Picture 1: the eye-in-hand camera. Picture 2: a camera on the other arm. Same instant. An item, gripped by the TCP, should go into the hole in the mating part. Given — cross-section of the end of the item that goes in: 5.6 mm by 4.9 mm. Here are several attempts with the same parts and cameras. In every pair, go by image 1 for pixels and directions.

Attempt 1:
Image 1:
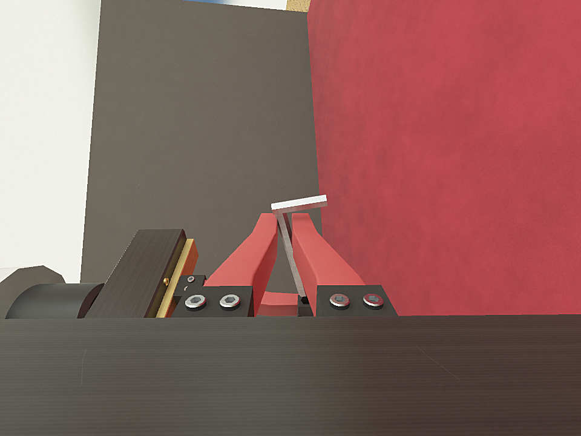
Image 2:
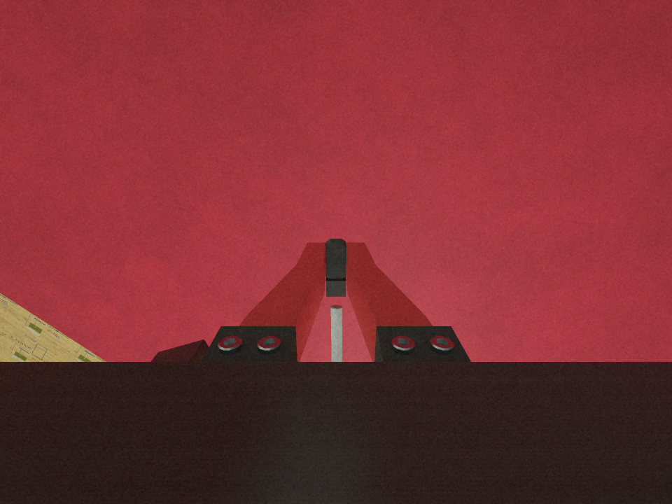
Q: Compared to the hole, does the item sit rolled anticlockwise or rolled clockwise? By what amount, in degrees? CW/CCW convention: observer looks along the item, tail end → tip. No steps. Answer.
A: 1.2 deg clockwise
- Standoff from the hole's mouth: 6 mm

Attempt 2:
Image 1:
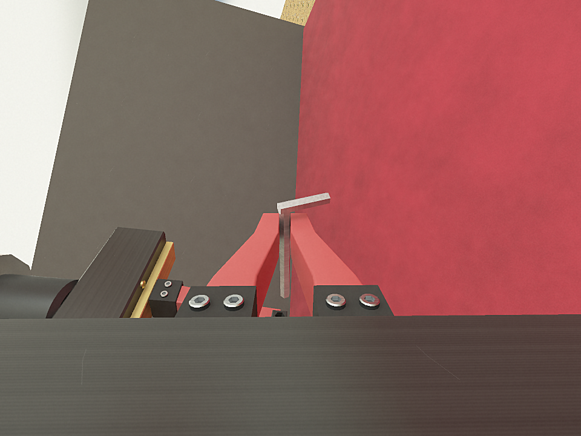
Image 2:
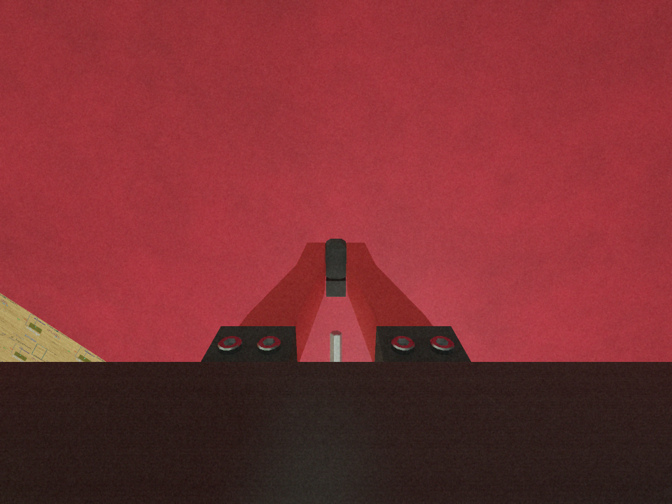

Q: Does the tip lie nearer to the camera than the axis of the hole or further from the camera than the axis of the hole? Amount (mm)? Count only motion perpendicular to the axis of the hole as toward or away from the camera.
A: 0 mm

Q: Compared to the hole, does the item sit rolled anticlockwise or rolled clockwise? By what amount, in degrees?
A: 20.7 deg anticlockwise
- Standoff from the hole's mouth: 21 mm

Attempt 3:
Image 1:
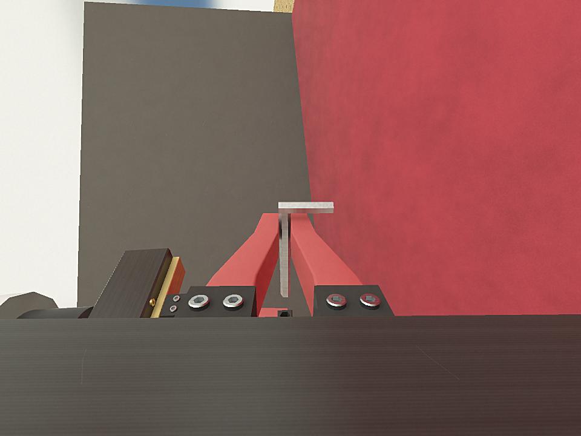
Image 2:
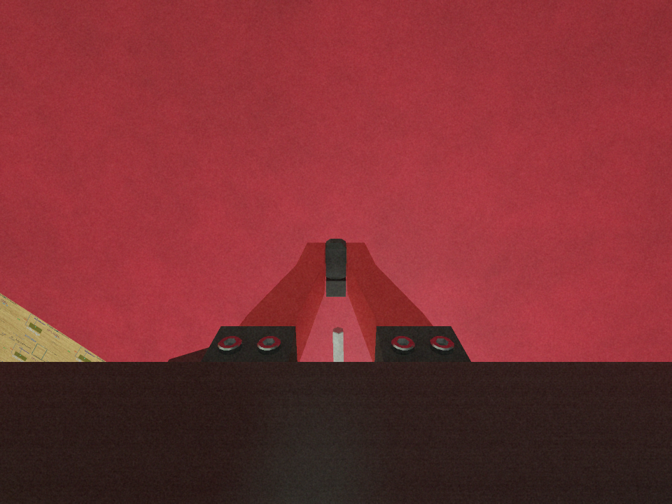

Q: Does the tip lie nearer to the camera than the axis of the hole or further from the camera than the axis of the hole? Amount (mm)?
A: 1 mm further

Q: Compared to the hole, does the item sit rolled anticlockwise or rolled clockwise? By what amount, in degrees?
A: 1.4 deg clockwise

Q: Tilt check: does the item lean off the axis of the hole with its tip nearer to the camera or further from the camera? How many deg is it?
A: 0.9 deg nearer
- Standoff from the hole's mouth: 20 mm

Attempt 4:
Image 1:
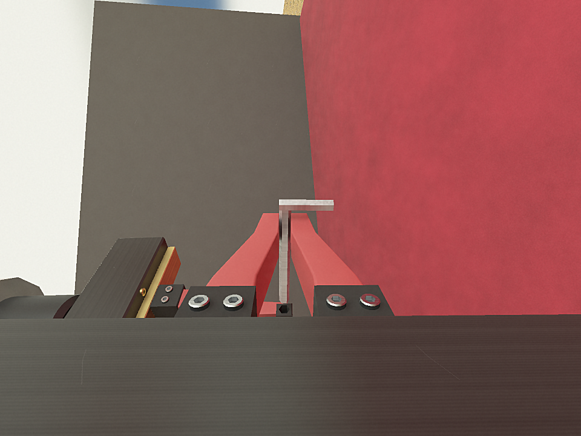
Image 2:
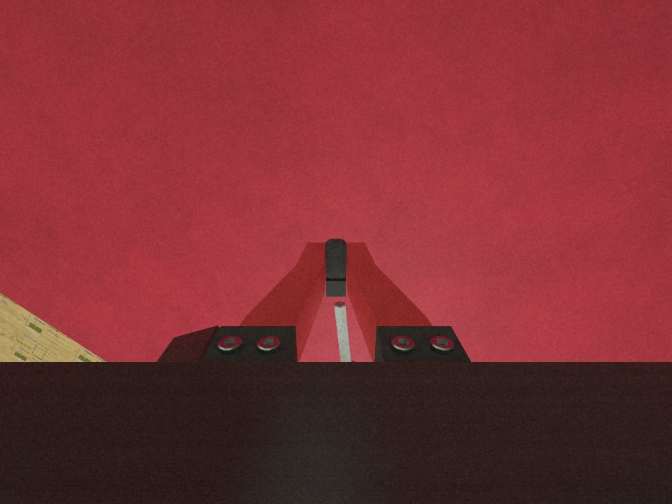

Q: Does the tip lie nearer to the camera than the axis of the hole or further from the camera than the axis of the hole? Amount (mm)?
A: 2 mm further

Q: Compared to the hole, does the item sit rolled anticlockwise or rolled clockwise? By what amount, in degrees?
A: 0.0 deg

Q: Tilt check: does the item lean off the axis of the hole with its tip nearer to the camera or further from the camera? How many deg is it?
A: 5.5 deg nearer
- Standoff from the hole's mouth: 6 mm

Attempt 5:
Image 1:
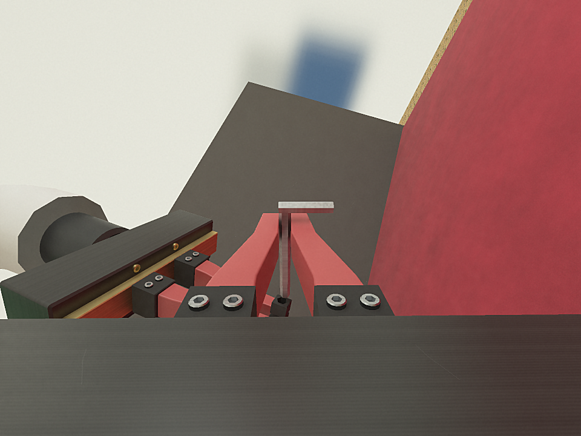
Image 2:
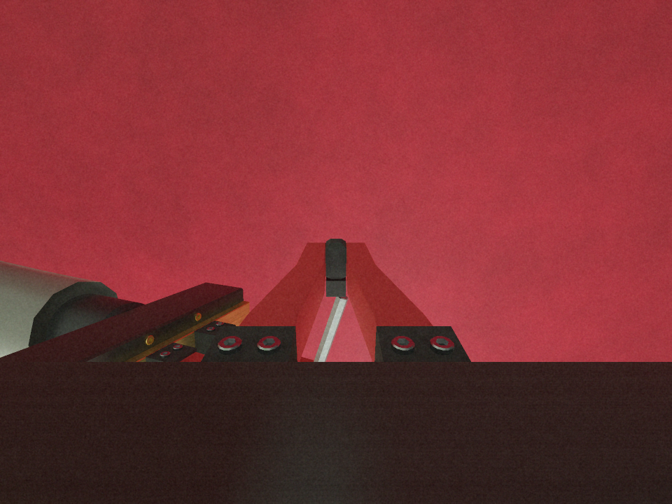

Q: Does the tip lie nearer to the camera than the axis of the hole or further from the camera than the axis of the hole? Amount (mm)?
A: 3 mm further

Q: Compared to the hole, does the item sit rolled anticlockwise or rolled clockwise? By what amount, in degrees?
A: 22.5 deg anticlockwise

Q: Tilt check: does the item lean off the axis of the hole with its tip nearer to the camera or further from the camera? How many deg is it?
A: 16.2 deg further
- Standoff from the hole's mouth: 2 mm
